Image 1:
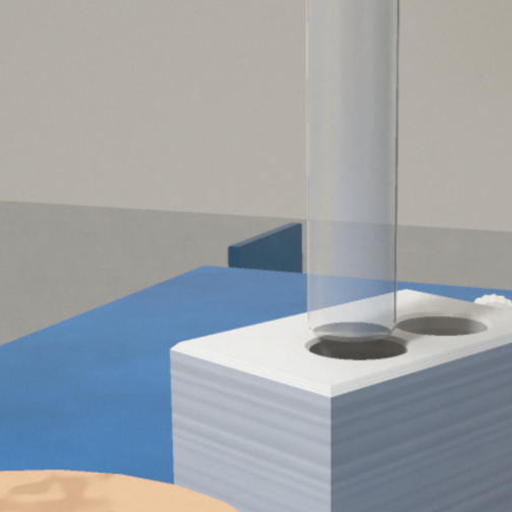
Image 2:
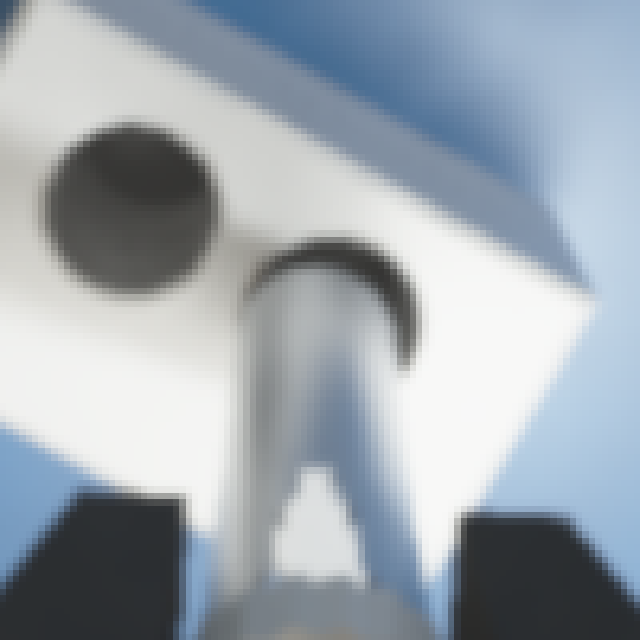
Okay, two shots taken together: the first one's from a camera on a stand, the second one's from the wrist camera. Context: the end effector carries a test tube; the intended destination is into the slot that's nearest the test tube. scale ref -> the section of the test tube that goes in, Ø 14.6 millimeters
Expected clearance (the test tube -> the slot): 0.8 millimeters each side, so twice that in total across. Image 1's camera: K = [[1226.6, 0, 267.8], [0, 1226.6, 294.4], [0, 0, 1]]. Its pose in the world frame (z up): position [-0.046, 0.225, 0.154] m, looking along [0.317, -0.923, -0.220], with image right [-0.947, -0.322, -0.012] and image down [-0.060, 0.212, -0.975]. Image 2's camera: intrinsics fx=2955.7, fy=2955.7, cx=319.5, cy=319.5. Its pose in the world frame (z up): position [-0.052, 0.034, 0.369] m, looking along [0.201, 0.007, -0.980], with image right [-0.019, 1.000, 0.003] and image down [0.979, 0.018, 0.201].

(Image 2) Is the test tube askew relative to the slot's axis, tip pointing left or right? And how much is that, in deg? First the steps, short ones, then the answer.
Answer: Tip at [314, 343]
50 mm back along its center line: [315, 481]
If it were straight, that would be at [315, 481]
The difference has a component of 0.0 px right
At about 13.27 px/mm, that's 0.0 / 13.27 = 0.0 mm
Its tail end leans asin(0.0 / 50) = 0° that way
Final answer: 0°
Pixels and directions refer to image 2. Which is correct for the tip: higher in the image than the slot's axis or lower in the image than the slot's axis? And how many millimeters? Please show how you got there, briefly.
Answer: Tip at [314, 343], slot at [332, 323]
Gap along the axis ≈ 1.9 mm
Pushed straight in, it lands at [314, 338]
Its miss has a component of 15.7 px down in the image
Scale that way ≈ 10.58 px/mm
Offset = 15.7 / 10.58 = 1.5 mm
Final answer: Lower, 1.5 mm
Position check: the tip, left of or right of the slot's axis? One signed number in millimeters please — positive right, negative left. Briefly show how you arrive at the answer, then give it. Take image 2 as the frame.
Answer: Tip at [314, 343], slot at [332, 323]
Gap along the axis ≈ 1.9 mm
Pushed straight in, it lands at [314, 338]
Its miss has a component of 18.0 px left
Scale that way ≈ 10.81 px/mm
Offset = 18.0 / 10.81 = 1.7 mm
Final answer: -1.7
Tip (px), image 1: [351, 331]
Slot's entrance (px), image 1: [358, 345]
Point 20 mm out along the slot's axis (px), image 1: [358, 225]
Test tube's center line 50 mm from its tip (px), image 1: [352, 21]
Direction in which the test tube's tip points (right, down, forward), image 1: [0.01, 0.98, 0.22]
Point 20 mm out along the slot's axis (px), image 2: [334, 370]
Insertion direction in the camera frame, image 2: [0.00, -0.20, 0.98]
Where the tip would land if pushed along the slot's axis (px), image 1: [351, 342]
